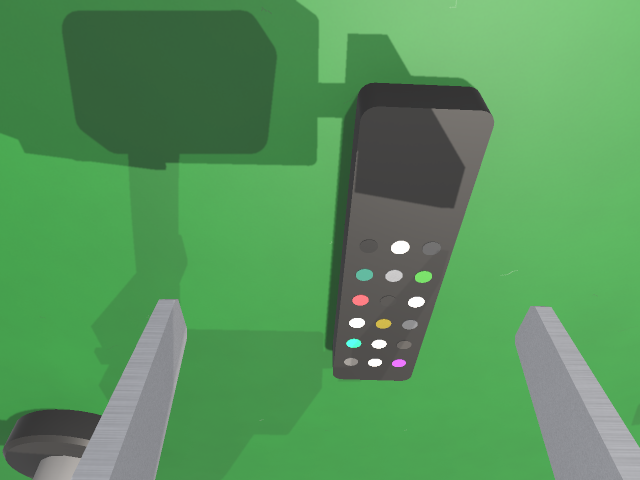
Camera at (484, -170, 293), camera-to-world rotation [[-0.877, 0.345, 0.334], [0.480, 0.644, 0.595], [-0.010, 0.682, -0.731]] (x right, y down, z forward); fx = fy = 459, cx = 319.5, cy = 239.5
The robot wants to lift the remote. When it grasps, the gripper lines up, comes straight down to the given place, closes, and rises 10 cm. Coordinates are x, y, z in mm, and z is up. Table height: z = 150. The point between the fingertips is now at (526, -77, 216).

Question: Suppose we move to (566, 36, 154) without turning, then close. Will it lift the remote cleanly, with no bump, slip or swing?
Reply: Yes
